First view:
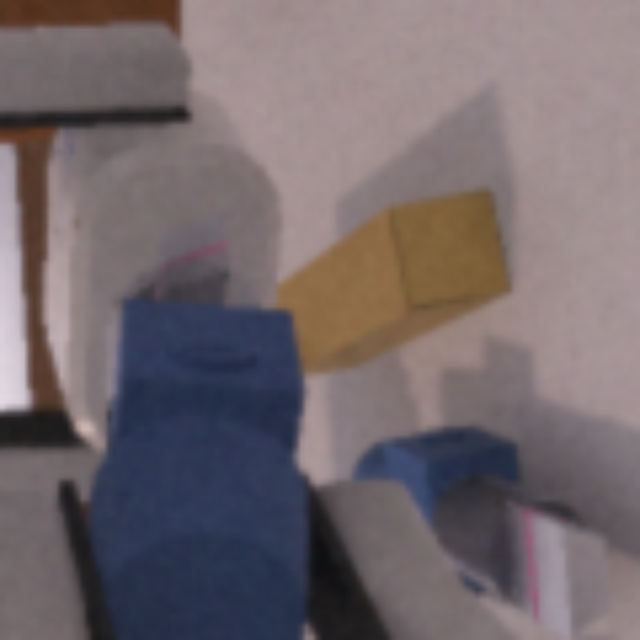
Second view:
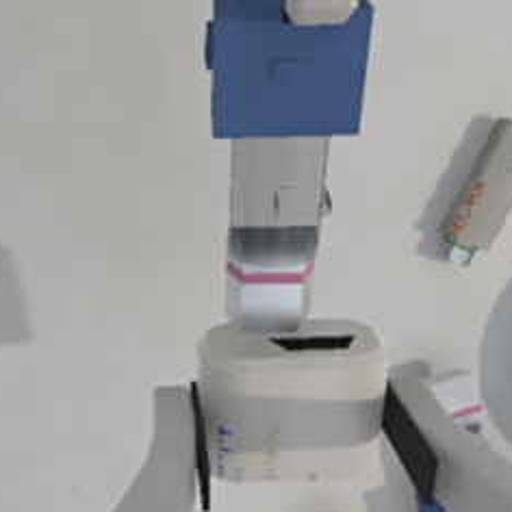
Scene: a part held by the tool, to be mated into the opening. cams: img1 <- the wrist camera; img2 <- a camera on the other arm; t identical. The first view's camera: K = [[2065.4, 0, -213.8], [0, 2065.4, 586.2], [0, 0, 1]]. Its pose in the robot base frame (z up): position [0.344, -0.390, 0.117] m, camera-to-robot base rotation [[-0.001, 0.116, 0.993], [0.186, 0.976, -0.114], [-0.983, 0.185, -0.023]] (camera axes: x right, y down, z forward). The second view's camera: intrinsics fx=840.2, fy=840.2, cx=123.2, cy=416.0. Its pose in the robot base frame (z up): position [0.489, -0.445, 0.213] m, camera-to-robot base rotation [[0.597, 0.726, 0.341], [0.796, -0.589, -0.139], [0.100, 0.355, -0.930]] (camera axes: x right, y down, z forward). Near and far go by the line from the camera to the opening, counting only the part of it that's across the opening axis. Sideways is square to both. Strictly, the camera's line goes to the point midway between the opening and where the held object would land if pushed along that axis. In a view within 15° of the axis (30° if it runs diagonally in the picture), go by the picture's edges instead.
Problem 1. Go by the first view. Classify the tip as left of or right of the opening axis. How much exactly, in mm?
right, 6.3 mm
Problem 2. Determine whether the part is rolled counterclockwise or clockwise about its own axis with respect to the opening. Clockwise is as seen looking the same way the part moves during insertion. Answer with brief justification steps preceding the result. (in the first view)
Across its tip, its midline runs from (156, 281) to (211, 285)
Matched to the opening, that would run from (156, 282) to (212, 283)
So it's rolled about 3° clockwise
So: clockwise
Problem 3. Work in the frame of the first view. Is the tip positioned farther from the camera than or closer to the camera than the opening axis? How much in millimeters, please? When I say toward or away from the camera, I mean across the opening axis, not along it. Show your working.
The first view: tip at (184, 283), opening at (143, 349)
The second view: tip at (268, 324), opening at (314, 343)
Let g be the gap along the axis, d the offset away from the first view's camera, and s the offset to the right in the first view
s ≈ 6.3 mm
In the first view it looks -4.6 mm out along the axis: 0.39 g + 0.92 d - 0.03 s = -4.6
In the second view it looks 3.1 mm out along the axis: 0.92 g + 0.23 d + 0.32 s = 3.1
Solving: g = 2.7 mm, d = -5.9 mm
So: closer, 5.9 mm
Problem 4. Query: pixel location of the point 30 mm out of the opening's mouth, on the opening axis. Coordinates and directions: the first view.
(190, 469)
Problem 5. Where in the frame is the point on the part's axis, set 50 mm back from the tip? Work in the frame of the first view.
(195, 496)
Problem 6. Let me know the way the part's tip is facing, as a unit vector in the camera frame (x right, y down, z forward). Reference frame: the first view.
[0.15, -0.46, 0.87]
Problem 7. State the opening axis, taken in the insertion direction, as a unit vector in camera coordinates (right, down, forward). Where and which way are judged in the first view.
[0.01, -0.46, 0.89]
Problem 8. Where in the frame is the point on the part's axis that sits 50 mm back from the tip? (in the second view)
(287, 28)
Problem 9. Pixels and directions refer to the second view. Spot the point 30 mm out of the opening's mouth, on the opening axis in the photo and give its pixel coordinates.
(326, 173)
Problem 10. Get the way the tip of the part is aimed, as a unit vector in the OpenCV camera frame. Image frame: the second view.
[0.04, 0.81, 0.59]
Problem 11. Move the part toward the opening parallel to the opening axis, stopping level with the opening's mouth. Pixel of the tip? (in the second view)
(267, 337)
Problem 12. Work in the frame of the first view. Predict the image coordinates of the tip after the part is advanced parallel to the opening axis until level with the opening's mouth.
(180, 274)
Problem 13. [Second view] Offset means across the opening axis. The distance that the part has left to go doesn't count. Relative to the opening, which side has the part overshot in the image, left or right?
Left
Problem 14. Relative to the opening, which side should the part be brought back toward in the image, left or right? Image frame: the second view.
Right
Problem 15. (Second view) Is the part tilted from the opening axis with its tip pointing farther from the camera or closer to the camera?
farther
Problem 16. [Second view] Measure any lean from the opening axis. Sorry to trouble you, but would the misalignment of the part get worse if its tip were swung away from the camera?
Yes
